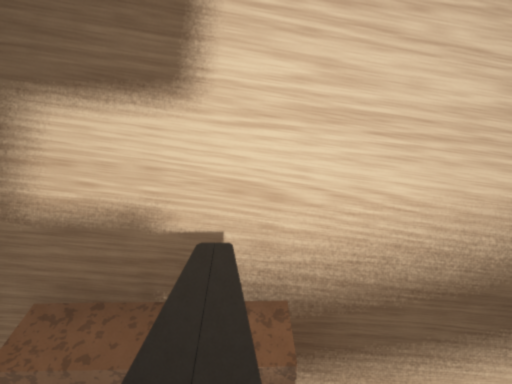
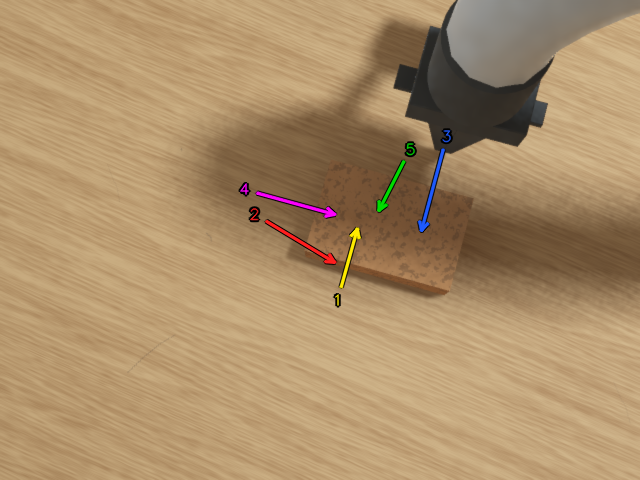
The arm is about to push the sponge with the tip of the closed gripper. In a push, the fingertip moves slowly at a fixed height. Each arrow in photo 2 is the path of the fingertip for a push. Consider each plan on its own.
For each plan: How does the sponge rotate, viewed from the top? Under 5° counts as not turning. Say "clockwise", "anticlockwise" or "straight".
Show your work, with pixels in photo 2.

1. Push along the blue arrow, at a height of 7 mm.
Center of mass: [388, 228]
Path: [443, 149] to [421, 230]
Looking along the push, its line passes 24 mm left of the center of mass.
Pushing on the left turns it clockwise.
Answer: clockwise

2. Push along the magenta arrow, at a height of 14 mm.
Center of mass: [388, 228]
Path: [257, 193] to [334, 214]
Looking along the push, its line passes 1 mm right of the center of mass.
That leaves almost no lever to turn it.
Answer: straight
